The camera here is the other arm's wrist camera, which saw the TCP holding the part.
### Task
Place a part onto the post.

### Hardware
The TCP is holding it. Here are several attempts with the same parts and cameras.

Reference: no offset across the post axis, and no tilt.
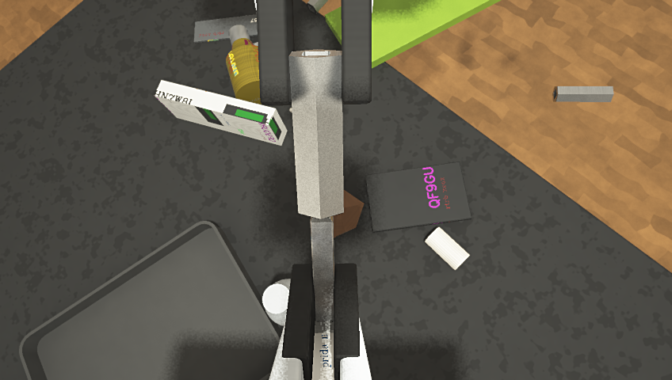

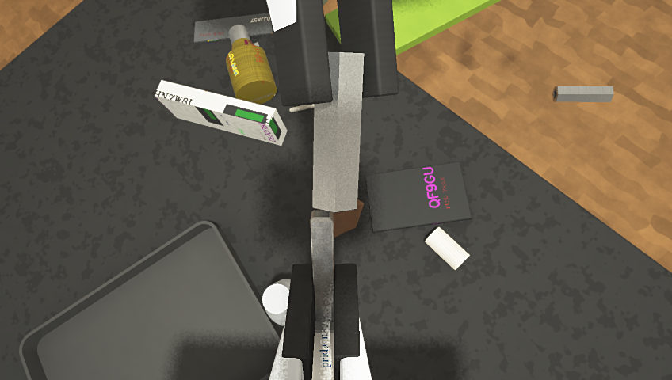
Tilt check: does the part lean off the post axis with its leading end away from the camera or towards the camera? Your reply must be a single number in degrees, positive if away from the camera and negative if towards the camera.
-9

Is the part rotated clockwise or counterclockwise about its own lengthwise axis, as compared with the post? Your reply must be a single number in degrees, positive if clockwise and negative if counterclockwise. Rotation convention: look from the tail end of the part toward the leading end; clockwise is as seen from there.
-1

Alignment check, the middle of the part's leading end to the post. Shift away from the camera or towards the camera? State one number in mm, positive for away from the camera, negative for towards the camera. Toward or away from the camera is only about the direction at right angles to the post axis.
-3

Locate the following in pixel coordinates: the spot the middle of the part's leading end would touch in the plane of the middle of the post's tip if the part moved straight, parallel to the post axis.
(334, 208)

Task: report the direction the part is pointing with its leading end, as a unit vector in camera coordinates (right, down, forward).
[-0.03, 0.96, 0.27]

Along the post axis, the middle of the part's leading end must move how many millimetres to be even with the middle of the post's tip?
1 mm

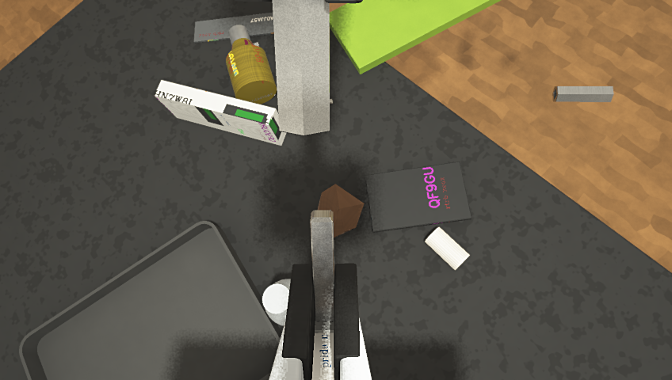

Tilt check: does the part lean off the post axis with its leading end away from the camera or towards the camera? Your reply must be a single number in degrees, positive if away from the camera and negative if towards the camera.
1

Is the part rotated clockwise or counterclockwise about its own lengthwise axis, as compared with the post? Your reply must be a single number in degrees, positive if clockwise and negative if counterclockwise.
-1

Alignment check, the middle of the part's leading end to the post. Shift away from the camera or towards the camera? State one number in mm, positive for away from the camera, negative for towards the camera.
1

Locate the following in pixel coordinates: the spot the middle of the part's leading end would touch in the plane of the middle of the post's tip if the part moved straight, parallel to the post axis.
(309, 216)

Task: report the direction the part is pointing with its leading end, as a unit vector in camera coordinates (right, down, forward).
[0.00, 0.90, 0.43]

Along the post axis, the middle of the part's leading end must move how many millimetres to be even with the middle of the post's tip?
26 mm

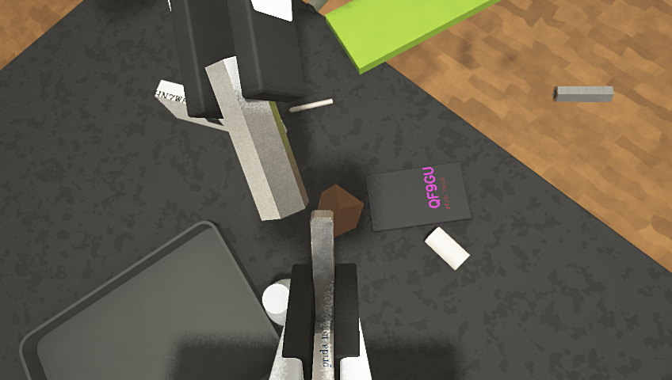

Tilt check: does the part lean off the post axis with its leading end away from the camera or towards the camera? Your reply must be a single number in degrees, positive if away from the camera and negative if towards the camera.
-13

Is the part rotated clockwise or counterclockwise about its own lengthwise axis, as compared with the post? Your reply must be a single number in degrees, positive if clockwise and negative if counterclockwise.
2

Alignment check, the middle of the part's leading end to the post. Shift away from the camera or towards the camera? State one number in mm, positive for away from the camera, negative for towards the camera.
2

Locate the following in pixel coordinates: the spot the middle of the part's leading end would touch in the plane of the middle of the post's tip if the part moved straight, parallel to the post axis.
(286, 219)

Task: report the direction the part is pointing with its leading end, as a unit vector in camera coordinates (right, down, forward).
[0.30, 0.93, 0.22]

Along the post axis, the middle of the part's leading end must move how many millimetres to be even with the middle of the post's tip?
2 mm

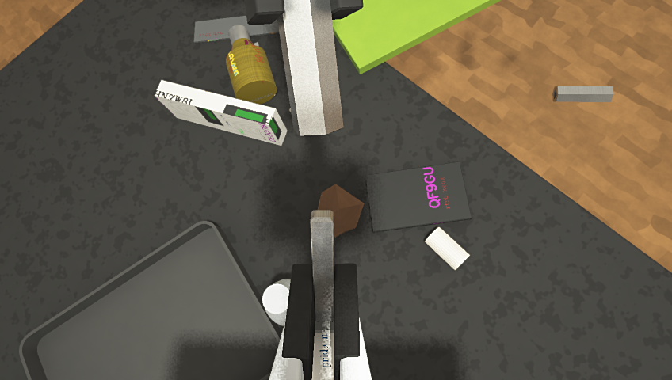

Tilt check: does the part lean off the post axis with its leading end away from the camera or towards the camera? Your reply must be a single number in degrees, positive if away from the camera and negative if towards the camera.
-3

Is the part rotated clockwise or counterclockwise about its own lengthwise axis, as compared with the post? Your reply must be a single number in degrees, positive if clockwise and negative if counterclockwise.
-19

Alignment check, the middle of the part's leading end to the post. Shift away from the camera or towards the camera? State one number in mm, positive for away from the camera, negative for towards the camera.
-9

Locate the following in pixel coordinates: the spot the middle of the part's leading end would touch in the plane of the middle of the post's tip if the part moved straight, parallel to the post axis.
(321, 200)

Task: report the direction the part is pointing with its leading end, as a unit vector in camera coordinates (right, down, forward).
[0.11, 0.92, 0.37]

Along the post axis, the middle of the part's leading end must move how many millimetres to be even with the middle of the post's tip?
22 mm

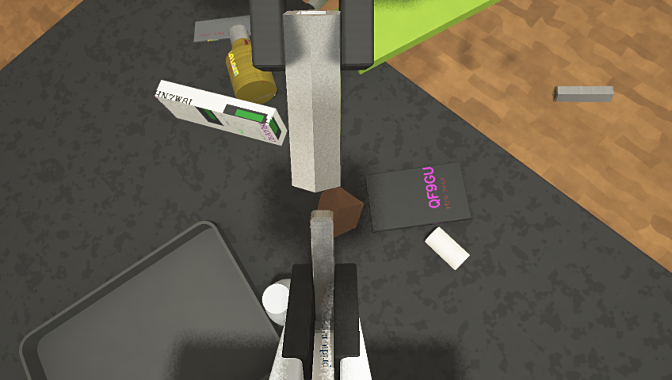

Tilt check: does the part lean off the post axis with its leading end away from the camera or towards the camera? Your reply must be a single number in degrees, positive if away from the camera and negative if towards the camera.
2

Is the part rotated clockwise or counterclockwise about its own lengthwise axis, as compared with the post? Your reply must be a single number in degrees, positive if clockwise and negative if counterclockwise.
2

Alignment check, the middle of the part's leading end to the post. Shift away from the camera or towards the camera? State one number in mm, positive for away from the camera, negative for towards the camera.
3

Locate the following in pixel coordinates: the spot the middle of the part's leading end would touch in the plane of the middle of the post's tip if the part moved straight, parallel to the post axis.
(318, 218)

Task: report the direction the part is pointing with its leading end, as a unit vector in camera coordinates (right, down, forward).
[0.01, 0.89, 0.45]

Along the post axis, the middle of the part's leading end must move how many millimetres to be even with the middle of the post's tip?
11 mm

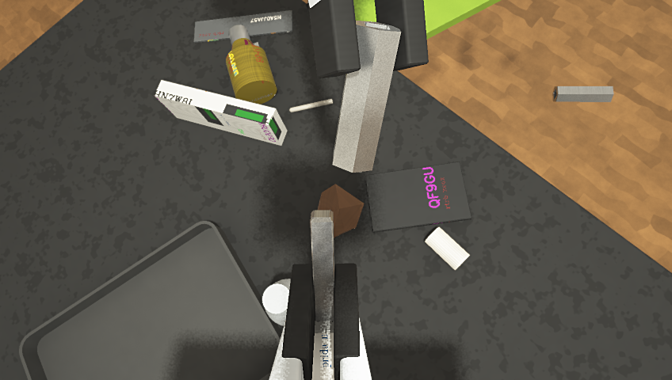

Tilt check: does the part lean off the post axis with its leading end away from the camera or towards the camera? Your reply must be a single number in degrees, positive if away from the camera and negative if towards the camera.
4

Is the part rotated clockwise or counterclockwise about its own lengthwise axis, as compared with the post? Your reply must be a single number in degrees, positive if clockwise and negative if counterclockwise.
0

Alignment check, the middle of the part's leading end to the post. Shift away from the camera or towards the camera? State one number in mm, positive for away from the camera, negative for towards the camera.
-20

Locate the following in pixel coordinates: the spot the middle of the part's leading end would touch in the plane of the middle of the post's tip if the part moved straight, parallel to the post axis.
(352, 183)

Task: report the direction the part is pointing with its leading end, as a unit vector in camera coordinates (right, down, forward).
[-0.15, 0.87, 0.47]

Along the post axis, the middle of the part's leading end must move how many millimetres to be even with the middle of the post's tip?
7 mm

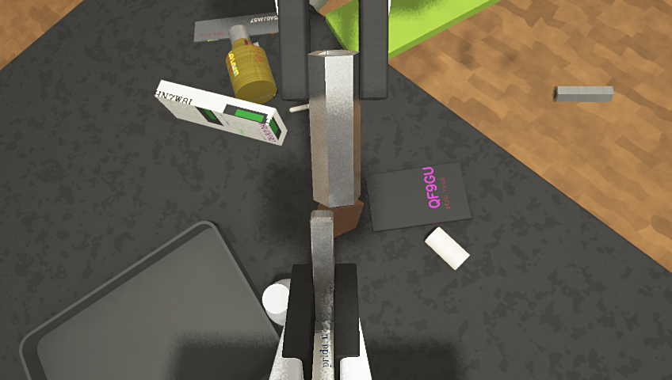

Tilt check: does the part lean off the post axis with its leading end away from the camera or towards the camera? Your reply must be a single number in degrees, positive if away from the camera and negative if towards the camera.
-1

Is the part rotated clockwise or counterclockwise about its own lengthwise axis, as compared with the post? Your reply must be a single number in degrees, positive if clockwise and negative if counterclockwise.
18

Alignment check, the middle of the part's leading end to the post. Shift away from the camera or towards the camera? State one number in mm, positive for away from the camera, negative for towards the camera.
-8

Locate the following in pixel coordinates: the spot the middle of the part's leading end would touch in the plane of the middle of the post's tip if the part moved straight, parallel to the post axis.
(337, 200)

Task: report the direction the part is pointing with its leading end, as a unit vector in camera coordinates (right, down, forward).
[0.02, 0.91, 0.41]

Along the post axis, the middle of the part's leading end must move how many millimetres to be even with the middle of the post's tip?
1 mm
